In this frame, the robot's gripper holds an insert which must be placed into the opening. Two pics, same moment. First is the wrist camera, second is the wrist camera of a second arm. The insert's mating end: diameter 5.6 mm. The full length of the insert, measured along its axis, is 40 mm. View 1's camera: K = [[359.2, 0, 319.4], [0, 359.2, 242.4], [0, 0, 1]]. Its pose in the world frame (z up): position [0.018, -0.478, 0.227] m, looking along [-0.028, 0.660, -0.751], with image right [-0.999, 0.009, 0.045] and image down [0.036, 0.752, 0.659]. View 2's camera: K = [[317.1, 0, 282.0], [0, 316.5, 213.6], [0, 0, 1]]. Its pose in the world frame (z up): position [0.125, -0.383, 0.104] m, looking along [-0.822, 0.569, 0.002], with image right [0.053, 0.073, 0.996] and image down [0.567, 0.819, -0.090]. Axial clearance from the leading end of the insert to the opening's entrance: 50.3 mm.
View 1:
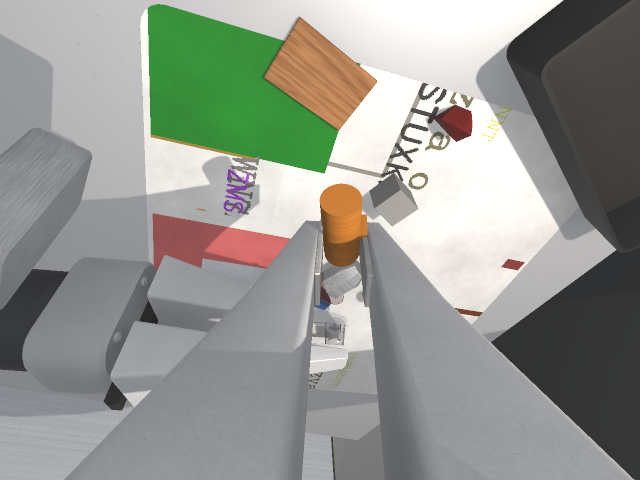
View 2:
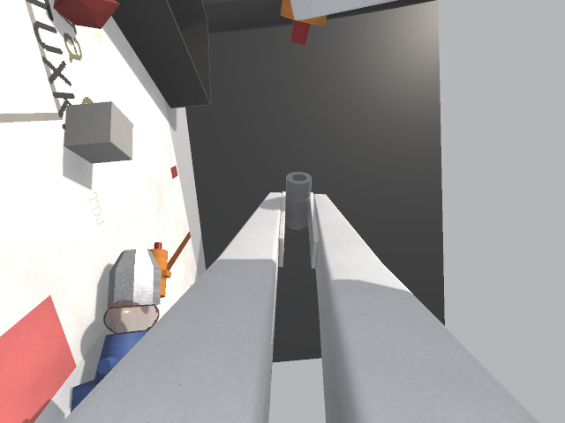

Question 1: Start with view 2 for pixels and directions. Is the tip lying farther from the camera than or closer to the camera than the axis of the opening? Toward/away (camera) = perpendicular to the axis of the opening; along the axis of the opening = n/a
farther
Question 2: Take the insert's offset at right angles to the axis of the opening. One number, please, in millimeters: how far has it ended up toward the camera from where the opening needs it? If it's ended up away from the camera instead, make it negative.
-1.5 mm
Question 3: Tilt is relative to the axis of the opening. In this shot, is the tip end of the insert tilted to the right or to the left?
It's tilted to the left.
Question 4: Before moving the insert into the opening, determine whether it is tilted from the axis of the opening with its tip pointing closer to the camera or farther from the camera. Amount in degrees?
farther, 2°
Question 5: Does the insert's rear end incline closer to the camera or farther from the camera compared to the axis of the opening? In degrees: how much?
closer, 2°
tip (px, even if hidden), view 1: (341, 260)
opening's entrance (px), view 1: (335, 325)
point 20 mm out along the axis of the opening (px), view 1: (336, 304)
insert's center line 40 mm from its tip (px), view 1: (340, 200)
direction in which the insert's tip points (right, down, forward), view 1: [0.06, 0.55, 0.83]
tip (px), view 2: (298, 42)
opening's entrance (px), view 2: (299, 177)
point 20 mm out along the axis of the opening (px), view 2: (301, 131)
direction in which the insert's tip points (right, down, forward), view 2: [-0.19, 0.78, 0.60]
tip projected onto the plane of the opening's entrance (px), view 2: (292, 175)
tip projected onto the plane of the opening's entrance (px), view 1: (338, 321)
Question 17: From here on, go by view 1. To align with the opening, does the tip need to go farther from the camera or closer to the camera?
closer
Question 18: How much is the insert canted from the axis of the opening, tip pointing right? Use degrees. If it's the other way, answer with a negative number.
2
